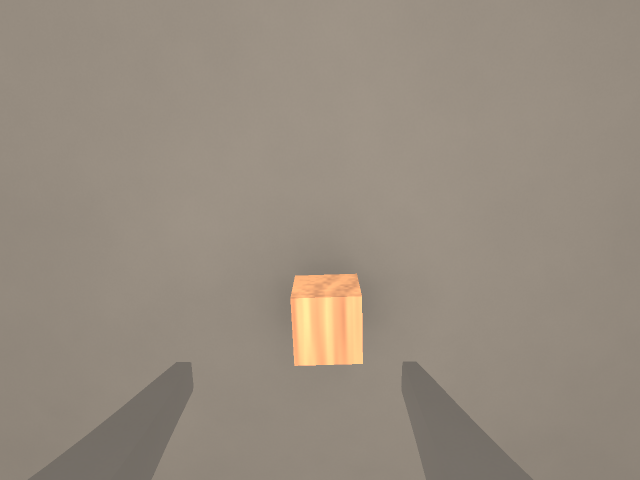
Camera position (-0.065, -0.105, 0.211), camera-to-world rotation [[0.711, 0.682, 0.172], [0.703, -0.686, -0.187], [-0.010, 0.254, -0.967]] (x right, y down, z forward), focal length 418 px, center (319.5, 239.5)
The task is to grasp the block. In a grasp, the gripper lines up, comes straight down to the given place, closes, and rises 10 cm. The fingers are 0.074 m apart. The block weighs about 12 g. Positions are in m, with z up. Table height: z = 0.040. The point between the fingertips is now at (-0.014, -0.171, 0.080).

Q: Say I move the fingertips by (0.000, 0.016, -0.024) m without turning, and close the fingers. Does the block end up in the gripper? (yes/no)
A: yes
